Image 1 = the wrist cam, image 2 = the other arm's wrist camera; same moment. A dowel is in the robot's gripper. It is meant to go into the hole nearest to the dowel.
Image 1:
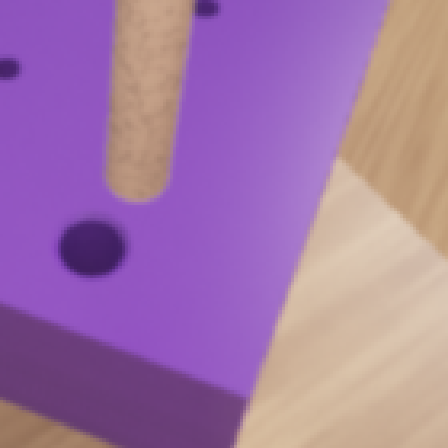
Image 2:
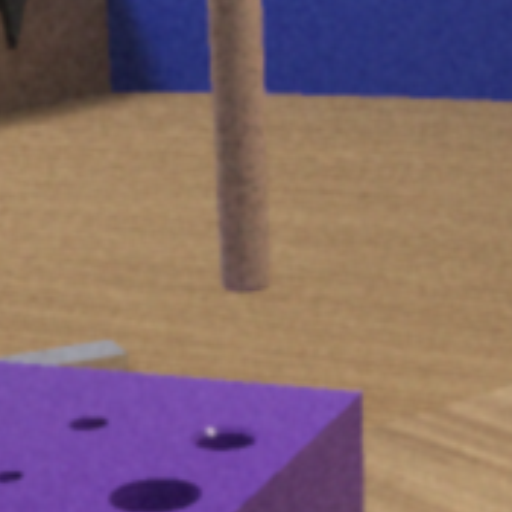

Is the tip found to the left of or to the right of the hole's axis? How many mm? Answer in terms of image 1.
Right, 6.6 mm
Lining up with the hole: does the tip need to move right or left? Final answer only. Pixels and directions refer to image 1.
Left
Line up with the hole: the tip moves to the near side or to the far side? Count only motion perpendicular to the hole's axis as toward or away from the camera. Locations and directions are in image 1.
Far side
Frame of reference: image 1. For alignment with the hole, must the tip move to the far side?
Yes
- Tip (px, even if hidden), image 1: (136, 178)
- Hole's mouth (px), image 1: (91, 244)
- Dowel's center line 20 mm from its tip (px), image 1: (144, 95)
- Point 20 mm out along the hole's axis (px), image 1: (93, 179)
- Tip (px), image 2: (246, 287)
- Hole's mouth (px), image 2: (225, 437)
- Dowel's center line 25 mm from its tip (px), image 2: (240, 157)
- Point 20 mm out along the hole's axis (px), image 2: (220, 337)
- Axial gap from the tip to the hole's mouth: 27.9 mm
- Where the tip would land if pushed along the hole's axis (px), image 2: (252, 425)
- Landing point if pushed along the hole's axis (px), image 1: (128, 271)
